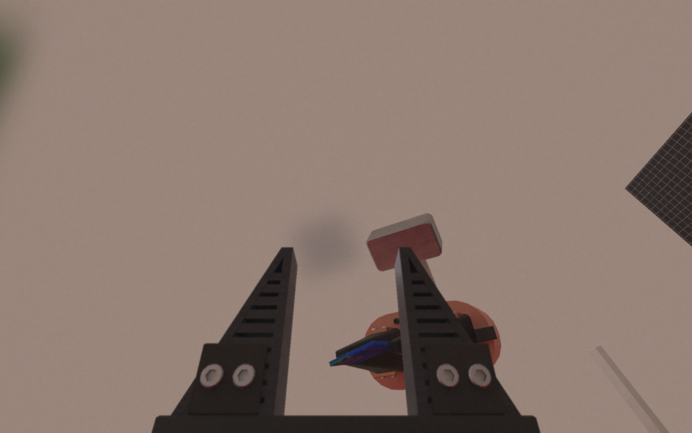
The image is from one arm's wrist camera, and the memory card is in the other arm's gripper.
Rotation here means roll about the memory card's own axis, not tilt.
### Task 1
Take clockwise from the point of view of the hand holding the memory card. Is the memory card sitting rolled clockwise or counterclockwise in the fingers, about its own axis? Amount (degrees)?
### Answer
13 deg clockwise
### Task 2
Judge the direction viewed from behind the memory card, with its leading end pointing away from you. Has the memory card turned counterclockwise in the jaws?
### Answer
No
